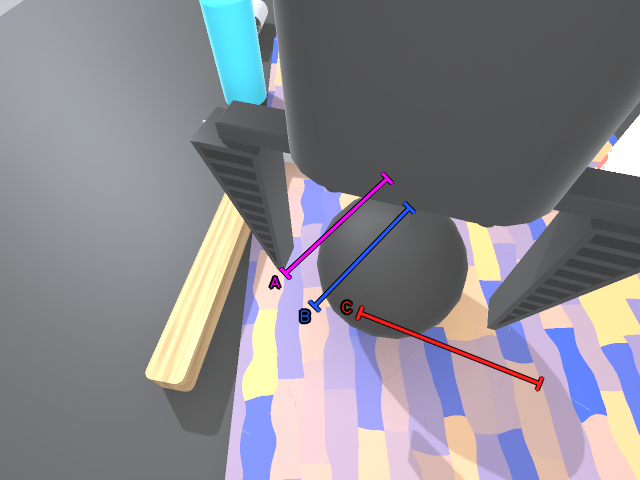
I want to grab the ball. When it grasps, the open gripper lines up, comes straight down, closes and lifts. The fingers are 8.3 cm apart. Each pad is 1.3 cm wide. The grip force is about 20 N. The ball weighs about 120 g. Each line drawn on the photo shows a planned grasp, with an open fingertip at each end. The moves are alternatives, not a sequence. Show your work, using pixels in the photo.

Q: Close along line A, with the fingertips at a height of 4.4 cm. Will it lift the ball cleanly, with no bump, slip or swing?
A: Open fingertips: [285, 273] and [387, 178]
Way in: clear.
The fingers overlap it by 1.8 cm from their tips.
They meet a corner or a slope.
That's too steep for friction to hold.
Answer: No.

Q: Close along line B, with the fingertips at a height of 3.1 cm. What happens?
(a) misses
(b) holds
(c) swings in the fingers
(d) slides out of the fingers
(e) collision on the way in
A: Open fingertips: [314, 306] and [409, 207]
Way in: clear.
The fingers overlap it by 4.2 cm from their tips.
Width at the pads: 7.1 cm
Once gripped, the pads press on it about 20° from head-on.
Weight: about 120 g
Center of mass: [389, 263], 1.5 cm horizontally from the middle of where it's gripped
The pads can hold that.
Answer: b
